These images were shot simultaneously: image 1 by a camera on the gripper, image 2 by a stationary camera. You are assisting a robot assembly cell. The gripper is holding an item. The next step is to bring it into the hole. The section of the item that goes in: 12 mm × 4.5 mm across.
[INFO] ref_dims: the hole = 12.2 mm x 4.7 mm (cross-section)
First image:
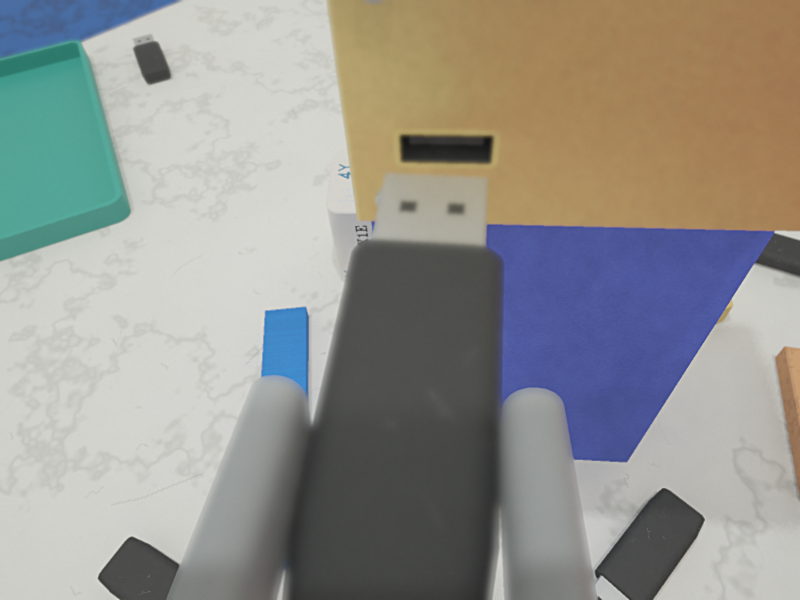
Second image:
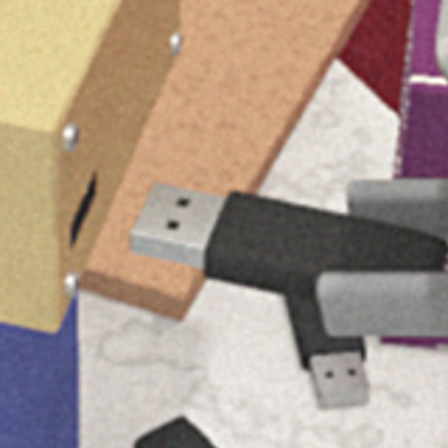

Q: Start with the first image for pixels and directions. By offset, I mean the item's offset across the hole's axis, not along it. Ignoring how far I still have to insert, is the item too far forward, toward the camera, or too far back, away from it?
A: It's too far forward.
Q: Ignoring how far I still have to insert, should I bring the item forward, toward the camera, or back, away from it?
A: I should bring it back.
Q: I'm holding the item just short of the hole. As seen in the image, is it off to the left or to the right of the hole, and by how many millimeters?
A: To the left, 0.9 mm
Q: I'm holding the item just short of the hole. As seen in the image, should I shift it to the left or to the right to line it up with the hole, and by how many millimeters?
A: To the right, 0.9 mm
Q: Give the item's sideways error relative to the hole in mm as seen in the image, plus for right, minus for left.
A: -0.9 mm
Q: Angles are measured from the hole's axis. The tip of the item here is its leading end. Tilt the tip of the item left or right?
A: Left
